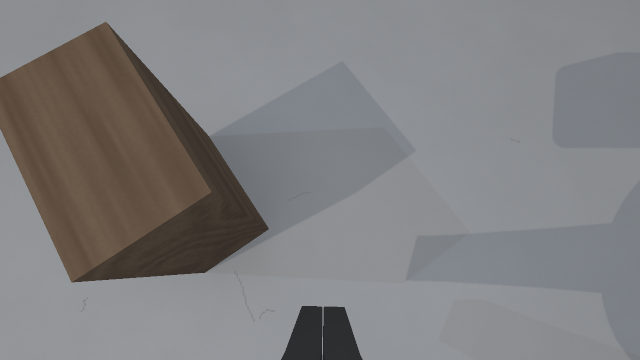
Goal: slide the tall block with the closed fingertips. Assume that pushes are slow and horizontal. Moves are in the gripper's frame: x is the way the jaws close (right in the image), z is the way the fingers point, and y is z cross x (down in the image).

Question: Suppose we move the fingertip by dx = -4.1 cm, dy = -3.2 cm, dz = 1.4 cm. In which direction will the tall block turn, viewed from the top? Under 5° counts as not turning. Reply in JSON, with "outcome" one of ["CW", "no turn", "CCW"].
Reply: {"outcome": "no turn"}

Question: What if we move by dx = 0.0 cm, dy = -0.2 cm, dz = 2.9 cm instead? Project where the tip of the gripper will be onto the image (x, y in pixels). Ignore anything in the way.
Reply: (323, 274)

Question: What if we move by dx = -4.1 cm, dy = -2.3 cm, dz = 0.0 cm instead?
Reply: (153, 243)

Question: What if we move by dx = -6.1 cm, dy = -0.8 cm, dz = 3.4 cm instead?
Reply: (152, 249)

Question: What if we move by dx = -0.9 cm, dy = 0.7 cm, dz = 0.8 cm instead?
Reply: (288, 339)
